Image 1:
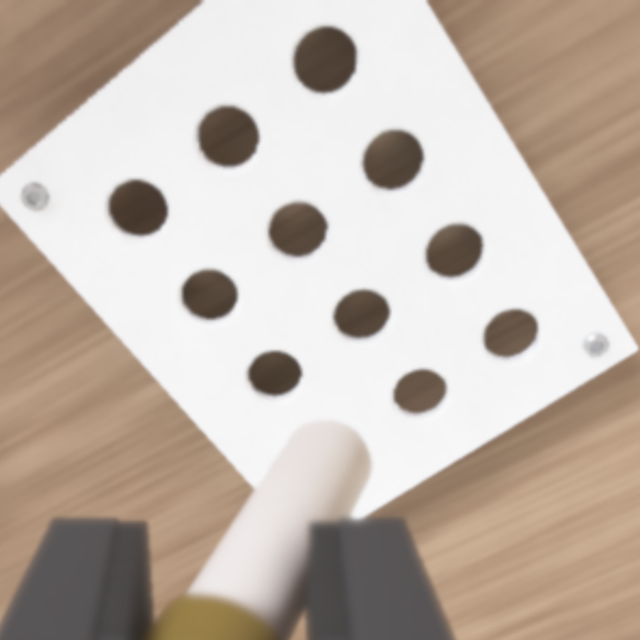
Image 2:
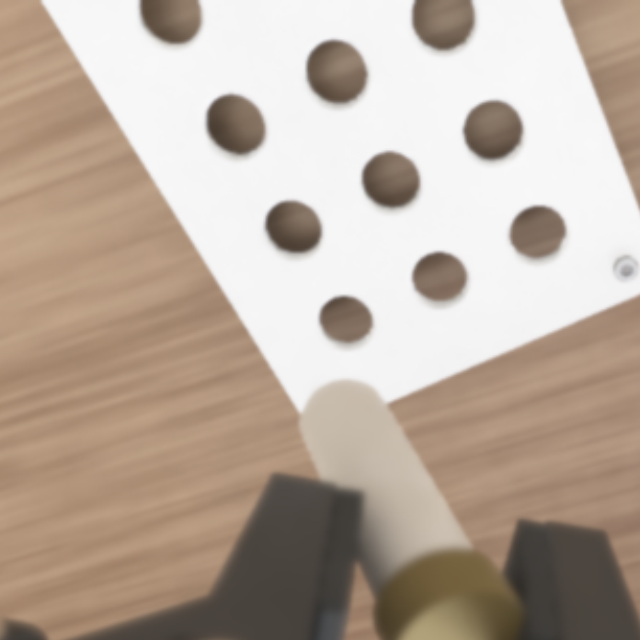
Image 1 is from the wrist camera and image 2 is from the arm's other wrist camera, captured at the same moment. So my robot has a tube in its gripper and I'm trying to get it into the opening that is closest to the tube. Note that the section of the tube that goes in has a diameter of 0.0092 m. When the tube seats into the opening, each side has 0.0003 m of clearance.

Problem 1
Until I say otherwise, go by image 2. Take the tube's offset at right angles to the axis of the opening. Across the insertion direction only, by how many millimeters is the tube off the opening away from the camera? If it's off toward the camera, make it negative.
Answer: +2.7 mm
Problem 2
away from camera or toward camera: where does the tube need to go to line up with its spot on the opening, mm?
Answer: toward camera, 2.7 mm
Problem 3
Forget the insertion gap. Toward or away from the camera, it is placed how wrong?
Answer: Too far away from the camera
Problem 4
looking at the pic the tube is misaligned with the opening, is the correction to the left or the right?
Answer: to the right
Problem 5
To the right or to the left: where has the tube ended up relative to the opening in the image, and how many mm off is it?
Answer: To the left, 0.9 mm
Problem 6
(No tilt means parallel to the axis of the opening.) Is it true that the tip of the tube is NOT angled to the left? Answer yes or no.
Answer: no
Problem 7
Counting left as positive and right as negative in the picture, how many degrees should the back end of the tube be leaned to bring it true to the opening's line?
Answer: 19.6°
